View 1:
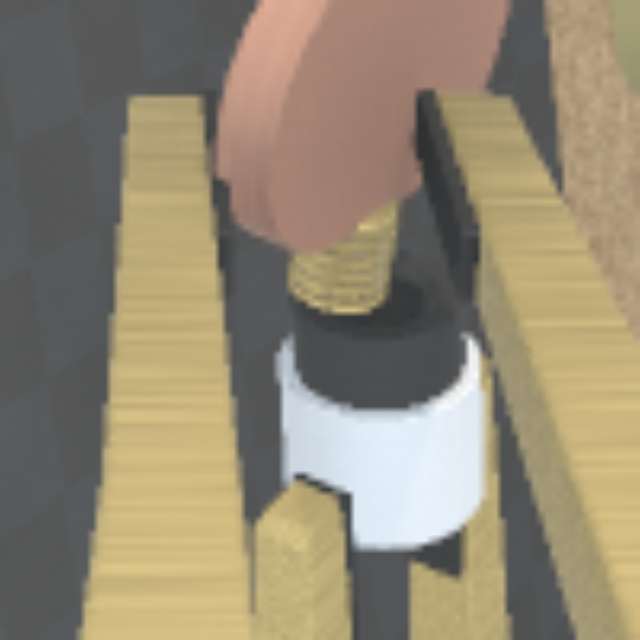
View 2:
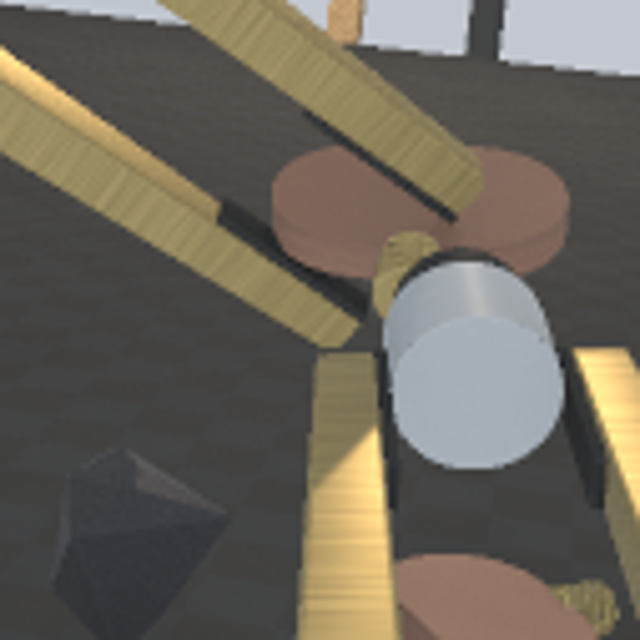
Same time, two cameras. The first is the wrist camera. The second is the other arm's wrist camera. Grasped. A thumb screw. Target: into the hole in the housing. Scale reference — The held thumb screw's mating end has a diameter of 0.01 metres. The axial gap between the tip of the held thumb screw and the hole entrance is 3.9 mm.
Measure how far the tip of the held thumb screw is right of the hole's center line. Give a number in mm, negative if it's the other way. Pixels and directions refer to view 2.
-6.3
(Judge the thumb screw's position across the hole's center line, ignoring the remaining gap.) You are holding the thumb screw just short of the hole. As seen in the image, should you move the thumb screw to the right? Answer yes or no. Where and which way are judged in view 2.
Yes
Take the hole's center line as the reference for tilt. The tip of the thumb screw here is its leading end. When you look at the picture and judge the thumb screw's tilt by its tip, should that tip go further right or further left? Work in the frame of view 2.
The tip should go further right.
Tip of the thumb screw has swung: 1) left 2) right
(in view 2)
1
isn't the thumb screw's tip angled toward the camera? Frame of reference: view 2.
no
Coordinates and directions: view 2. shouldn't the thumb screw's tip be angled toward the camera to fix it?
yes
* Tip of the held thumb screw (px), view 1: [336, 287]
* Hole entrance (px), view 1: [376, 292]
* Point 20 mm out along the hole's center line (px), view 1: [369, 117]
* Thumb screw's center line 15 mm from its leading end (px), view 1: [358, 153]
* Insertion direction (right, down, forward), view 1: [0.09, 0.92, 0.39]
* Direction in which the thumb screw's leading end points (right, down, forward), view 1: [-0.09, 0.92, 0.38]
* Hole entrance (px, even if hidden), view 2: [458, 307]
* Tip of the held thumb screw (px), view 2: [408, 299]
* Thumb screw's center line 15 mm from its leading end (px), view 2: [414, 242]
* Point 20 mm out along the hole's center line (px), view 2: [445, 247]
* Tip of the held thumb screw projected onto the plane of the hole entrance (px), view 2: [410, 312]
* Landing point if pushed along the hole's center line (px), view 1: [337, 320]
